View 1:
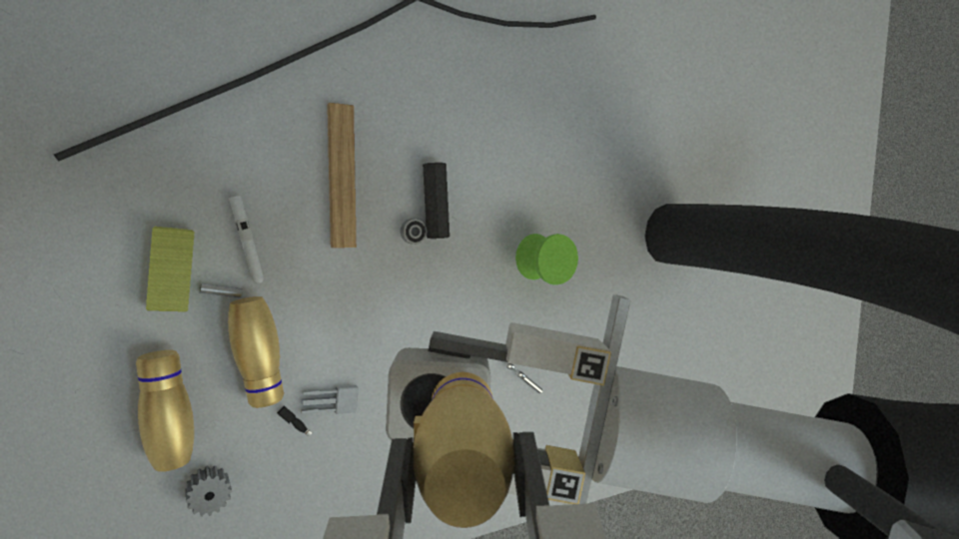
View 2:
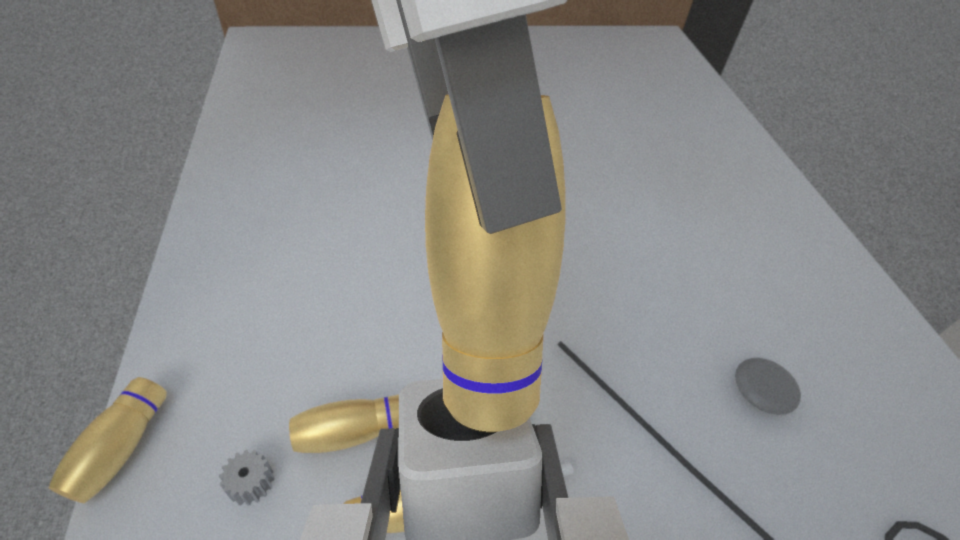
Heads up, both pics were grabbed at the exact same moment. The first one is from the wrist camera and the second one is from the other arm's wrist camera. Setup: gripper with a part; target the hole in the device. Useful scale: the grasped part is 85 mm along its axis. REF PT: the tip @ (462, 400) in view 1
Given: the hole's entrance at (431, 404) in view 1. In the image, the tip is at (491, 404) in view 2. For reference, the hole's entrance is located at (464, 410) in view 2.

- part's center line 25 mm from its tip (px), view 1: (463, 419)
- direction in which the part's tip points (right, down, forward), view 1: [-0.04, -0.07, 1.00]
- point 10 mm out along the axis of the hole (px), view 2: (463, 383)
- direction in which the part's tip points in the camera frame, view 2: [-0.01, 0.93, 0.36]
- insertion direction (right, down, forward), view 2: [0.02, 0.93, 0.36]
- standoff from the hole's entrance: 11.3 mm
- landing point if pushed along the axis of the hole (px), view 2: (491, 436)
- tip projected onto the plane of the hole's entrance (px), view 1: (462, 392)
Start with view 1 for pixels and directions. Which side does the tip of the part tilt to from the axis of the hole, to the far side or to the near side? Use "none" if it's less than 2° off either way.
none
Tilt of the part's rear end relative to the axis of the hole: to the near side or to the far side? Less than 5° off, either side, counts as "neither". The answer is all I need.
neither
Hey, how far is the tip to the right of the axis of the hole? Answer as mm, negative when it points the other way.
14.1
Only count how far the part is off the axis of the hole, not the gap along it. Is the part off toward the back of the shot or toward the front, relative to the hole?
Toward the front
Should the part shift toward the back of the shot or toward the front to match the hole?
Toward the back
